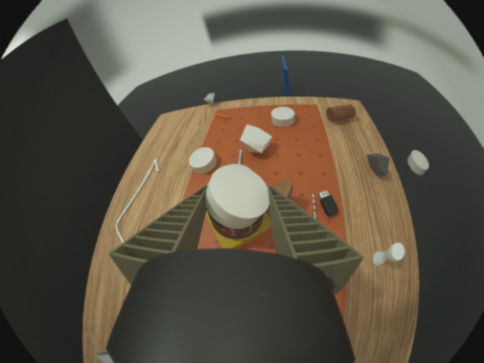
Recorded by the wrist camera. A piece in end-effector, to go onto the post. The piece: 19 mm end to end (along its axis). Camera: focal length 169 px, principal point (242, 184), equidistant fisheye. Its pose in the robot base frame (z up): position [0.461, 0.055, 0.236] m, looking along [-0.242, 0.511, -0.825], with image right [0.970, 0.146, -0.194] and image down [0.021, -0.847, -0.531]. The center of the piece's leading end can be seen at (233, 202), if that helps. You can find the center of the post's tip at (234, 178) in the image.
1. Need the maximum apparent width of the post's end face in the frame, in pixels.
41 px
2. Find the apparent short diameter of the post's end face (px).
31 px
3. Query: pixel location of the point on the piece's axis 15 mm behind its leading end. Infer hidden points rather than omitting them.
(239, 191)
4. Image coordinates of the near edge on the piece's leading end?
(234, 228)
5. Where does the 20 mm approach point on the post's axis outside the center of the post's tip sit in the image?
(233, 163)
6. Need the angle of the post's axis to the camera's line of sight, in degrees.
41.3°
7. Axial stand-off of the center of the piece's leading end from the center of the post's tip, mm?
8.9 mm
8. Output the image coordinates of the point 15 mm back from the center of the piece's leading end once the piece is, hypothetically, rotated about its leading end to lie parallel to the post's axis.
(232, 191)
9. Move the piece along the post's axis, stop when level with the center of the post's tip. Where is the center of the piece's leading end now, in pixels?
(233, 207)
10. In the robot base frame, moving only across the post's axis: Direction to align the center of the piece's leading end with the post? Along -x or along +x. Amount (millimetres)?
-x, 6.2 mm
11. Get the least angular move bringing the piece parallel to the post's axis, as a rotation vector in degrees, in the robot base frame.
[4, -21, 2]
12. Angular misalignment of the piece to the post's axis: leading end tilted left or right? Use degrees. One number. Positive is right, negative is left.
-21.5
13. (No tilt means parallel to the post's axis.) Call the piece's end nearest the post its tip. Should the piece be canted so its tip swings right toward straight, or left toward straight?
Right
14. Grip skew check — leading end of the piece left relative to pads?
Yes
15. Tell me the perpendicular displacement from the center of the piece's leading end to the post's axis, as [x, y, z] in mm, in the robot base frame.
[-6.2, 33.1, -3.7]
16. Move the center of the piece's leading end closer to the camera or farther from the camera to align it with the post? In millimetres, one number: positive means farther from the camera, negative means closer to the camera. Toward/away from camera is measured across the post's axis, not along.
33.8
